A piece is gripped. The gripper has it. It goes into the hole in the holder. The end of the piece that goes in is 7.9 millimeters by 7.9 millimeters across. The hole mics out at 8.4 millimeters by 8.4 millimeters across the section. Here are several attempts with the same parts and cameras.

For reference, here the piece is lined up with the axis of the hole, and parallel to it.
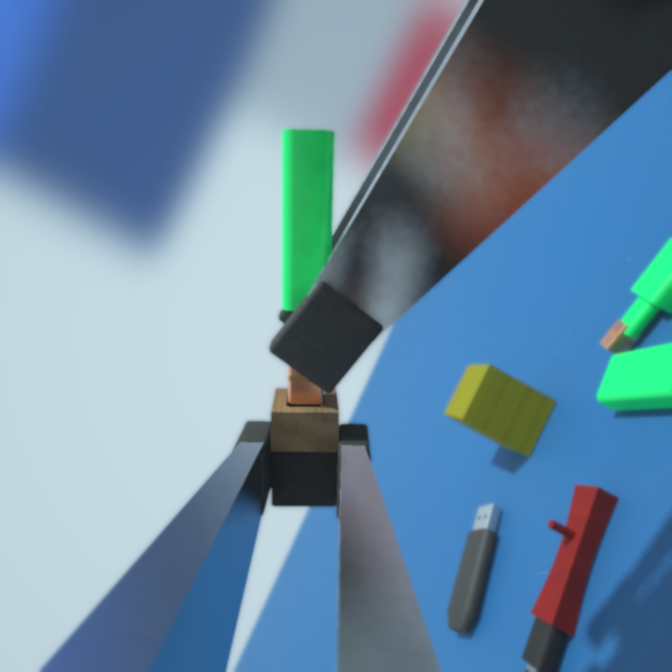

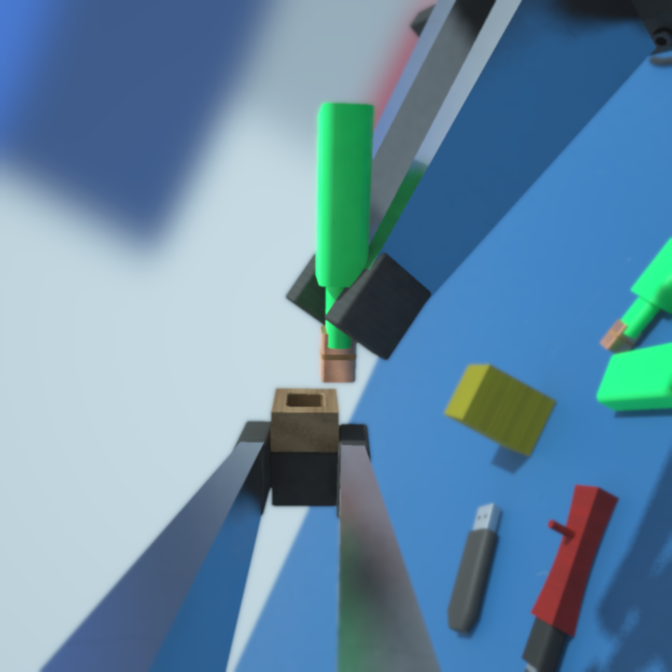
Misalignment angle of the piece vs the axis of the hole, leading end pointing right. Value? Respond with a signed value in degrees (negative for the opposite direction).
0
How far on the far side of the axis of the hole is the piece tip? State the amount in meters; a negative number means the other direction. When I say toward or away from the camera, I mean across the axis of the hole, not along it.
0.0009
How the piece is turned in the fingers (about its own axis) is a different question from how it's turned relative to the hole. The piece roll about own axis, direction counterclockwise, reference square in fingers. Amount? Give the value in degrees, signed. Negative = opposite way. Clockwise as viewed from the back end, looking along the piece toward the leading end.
-21
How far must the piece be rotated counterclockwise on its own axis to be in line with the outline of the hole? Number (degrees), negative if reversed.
-2
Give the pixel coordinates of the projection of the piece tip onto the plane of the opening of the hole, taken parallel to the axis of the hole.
(336, 398)

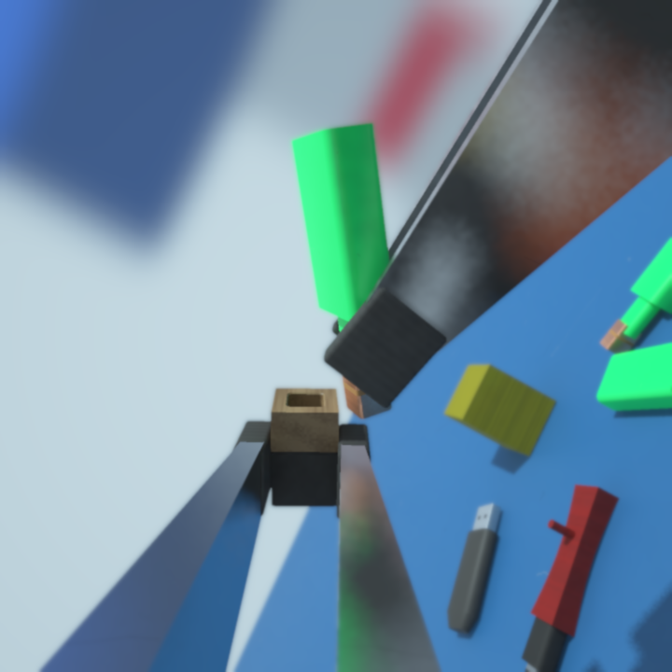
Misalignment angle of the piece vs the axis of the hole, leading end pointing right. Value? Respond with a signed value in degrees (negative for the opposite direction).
10
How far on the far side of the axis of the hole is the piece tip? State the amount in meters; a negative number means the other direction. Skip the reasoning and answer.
-0.0065
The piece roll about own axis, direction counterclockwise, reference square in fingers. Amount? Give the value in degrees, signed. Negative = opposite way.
27
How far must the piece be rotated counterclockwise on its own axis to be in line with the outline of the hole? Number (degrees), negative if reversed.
-22
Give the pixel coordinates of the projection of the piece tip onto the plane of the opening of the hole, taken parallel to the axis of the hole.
(369, 412)

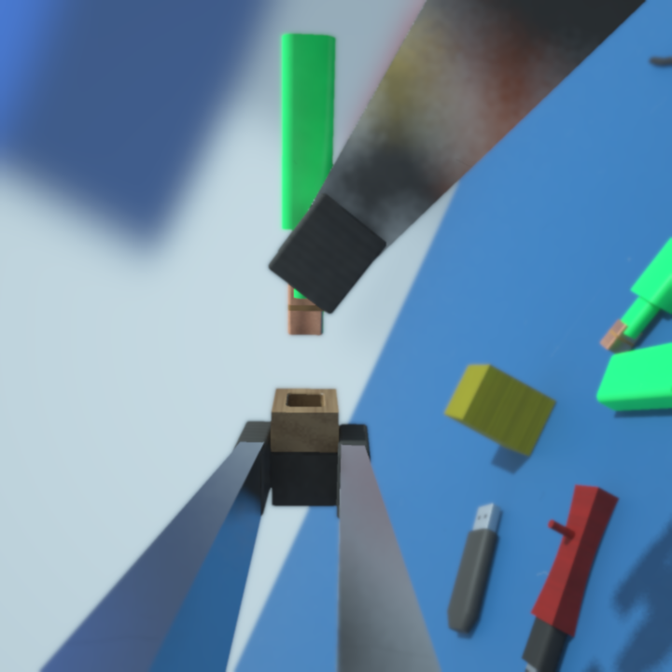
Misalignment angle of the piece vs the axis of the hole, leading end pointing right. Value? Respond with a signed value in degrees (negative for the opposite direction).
0
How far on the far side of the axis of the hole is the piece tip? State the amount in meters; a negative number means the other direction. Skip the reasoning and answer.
0.0000
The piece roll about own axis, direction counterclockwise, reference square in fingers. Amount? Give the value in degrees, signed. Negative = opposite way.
0
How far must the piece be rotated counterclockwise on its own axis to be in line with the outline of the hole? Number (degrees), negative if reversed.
0
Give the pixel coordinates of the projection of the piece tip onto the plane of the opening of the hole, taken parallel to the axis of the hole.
(304, 399)

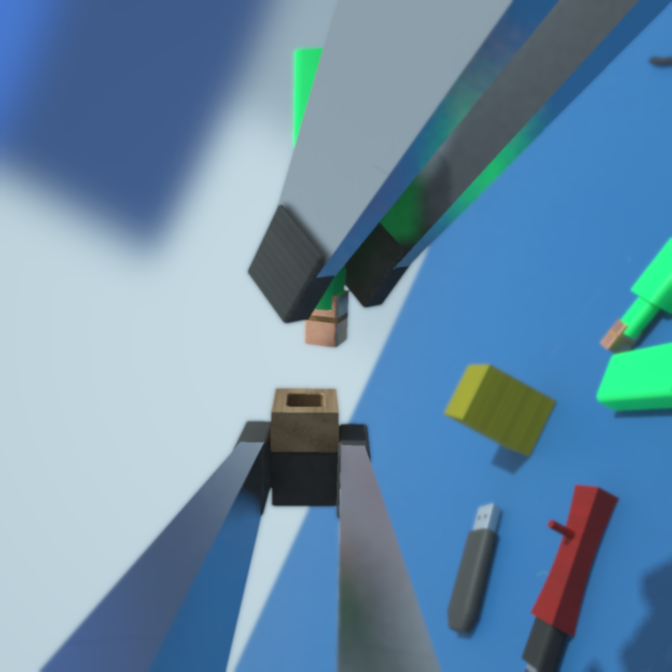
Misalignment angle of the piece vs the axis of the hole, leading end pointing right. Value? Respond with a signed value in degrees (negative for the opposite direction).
0
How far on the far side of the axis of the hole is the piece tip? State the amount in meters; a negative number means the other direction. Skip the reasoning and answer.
-0.0005
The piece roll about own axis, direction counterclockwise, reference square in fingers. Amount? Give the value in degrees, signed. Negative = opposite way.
25
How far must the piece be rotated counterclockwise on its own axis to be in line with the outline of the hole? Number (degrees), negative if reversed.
22
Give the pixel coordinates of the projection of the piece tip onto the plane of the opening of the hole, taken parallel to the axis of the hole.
(324, 400)
